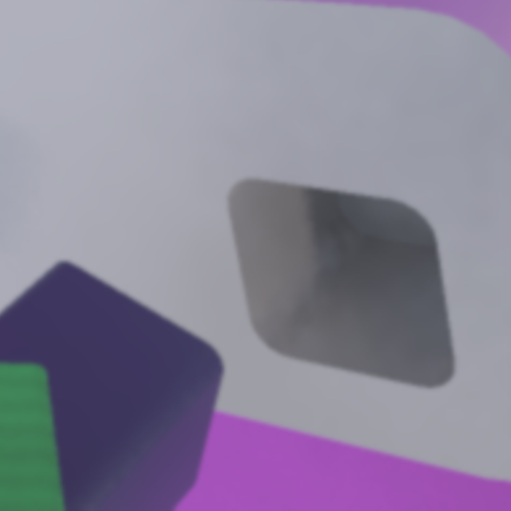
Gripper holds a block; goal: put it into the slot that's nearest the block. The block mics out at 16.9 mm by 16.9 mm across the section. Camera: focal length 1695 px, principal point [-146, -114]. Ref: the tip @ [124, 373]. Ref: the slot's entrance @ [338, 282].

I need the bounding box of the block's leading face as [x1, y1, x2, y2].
[31, 250, 230, 497]
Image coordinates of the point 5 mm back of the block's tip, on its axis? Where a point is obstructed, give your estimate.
[92, 405]
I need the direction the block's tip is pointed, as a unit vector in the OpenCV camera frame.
[0.64, -0.34, 0.69]
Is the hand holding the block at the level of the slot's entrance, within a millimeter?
No
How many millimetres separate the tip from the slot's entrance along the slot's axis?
23.0 mm
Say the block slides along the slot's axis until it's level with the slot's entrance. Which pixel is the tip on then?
[243, 228]
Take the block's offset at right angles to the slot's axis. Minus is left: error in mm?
-9.6 mm
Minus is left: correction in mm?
9.6 mm
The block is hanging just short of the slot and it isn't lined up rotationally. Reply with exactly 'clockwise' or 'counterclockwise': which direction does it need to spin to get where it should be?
counterclockwise
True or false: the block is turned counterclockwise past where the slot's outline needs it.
False
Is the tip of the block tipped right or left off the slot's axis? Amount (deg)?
Right, 4°
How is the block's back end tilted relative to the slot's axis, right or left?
Left
